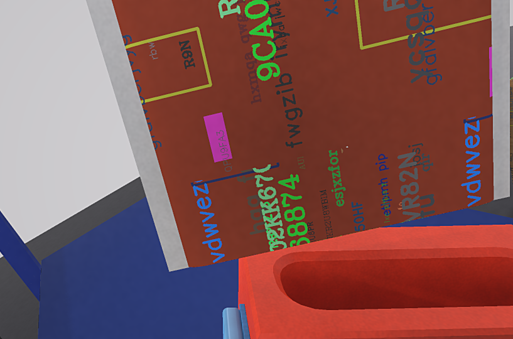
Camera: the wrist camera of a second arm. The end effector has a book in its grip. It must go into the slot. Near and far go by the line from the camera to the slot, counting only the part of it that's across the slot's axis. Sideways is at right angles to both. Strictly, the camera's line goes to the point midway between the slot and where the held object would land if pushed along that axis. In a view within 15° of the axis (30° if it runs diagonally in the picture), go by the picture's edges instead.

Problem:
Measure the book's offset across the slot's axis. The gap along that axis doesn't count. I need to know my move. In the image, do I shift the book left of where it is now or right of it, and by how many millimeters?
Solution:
Right of it, 23.2 mm

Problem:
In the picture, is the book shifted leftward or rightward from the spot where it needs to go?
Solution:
It's shifted leftward.

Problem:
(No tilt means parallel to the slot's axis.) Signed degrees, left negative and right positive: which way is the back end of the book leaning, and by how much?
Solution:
-12°

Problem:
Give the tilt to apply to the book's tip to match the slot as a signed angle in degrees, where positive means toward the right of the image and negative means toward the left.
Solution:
-12°

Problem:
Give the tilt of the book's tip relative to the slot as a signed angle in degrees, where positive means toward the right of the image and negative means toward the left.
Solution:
+12°

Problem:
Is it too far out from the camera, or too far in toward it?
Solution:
Too far in toward the camera, 17.5 mm.
